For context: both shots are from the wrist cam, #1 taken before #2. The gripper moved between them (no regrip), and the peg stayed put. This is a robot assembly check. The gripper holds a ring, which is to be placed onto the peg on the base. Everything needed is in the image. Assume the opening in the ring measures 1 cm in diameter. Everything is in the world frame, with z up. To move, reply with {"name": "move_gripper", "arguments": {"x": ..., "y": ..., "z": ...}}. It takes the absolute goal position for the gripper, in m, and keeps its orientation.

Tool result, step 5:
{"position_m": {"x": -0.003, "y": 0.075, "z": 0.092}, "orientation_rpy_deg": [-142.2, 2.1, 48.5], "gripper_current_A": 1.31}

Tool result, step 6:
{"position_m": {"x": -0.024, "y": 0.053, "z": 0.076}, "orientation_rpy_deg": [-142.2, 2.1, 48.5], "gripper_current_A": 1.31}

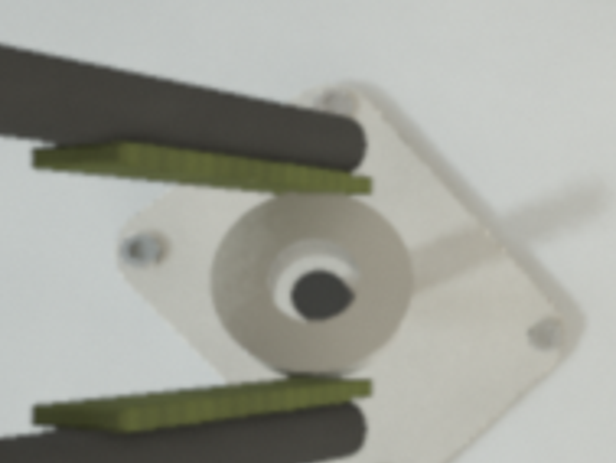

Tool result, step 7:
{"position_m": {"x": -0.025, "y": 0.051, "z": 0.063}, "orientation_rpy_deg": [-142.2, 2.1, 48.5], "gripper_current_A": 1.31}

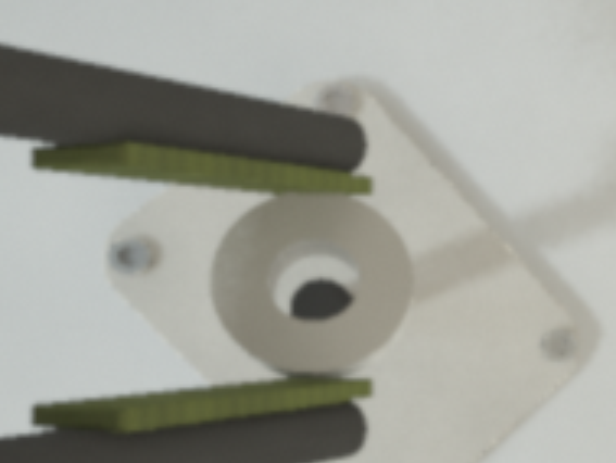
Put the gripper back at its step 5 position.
{"name": "move_gripper", "arguments": {"x": -0.003, "y": 0.075, "z": 0.092}}
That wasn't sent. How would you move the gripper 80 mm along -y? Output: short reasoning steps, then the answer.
Now at {"x": -0.025, "y": 0.051, "z": 0.063}
Move by {"x": 0.000, "y": -0.080, "z": 0.000}
x: -0.025 + 0.000 = -0.025
y: 0.051 - 0.080 = -0.029
z: 0.063 + 0.000 = 0.063
Final answer: {"name": "move_gripper", "arguments": {"x": -0.025, "y": -0.029, "z": 0.063}}
